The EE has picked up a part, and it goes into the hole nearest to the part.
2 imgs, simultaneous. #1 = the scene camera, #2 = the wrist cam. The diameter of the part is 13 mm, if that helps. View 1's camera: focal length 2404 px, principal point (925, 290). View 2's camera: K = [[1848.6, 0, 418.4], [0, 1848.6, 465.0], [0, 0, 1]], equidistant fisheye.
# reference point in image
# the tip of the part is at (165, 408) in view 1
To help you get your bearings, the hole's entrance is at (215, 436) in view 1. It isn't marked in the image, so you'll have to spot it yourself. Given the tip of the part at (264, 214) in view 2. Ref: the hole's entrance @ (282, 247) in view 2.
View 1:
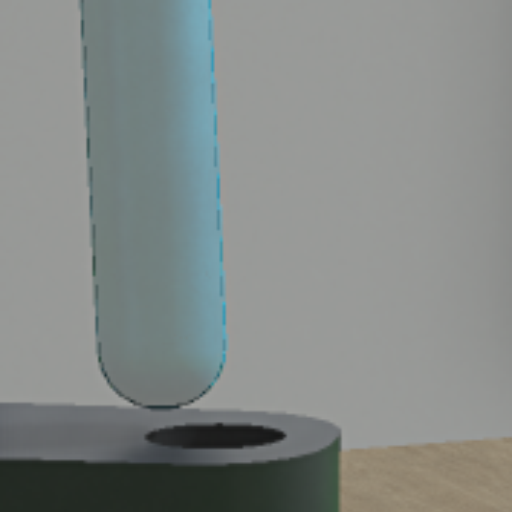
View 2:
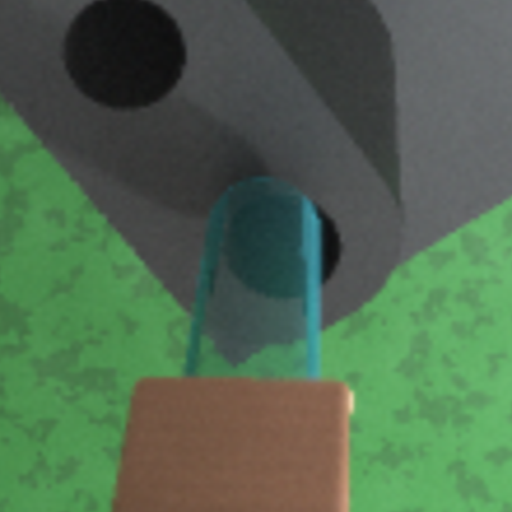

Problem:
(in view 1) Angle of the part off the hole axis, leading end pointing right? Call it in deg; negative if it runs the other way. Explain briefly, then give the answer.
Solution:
Leading end at (165, 408)
30 mm back along its center line: (151, 123)
If it were straight, that would be at (166, 123)
The difference has a component of 15.3 px left
At about 10.14 px/mm, that's 15.3 / 10.14 = 1.5 mm
Its back end leans asin(1.5 / 30) = 3° that way, so its leading end points right
Final answer: +3

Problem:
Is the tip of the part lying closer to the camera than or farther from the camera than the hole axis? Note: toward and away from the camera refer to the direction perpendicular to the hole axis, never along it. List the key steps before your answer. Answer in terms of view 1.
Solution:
View 1: leading end at (165, 408), hole at (215, 436)
View 2: leading end at (264, 214), hole at (282, 247)
Let g be the gap along the axis, d the offset away from view 1's camera, and s the offset to the right in view 1
s ≈ -5.1 mm
In view 1 it looks 2.9 mm out along the axis: 0.98 g + 0.19 d = 2.9
In view 2 it looks -3.7 mm out along the axis: 0.46 g - 0.72 d + 0.53 s = -3.7
Solving: g = 2.4 mm, d = 2.9 mm
Final answer: farther
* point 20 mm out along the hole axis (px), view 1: (217, 246)
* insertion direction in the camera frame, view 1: [-0.04, 0.99, 0.13]
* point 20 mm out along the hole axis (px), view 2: (275, 330)
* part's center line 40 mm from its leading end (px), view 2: (252, 359)
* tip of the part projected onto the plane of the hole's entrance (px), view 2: (265, 205)
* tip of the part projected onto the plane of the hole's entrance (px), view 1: (165, 431)

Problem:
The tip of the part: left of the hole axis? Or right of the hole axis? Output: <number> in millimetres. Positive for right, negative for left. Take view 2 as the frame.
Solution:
-2.4

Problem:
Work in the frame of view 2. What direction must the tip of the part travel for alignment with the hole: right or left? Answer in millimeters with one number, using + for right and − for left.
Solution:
+2.4

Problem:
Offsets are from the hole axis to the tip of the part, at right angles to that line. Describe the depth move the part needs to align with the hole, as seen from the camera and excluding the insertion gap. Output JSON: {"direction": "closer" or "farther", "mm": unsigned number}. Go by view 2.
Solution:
{"direction": "farther", "mm": 5.4}

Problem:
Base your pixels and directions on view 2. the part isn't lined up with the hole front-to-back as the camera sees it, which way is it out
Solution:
forward, toward the camera
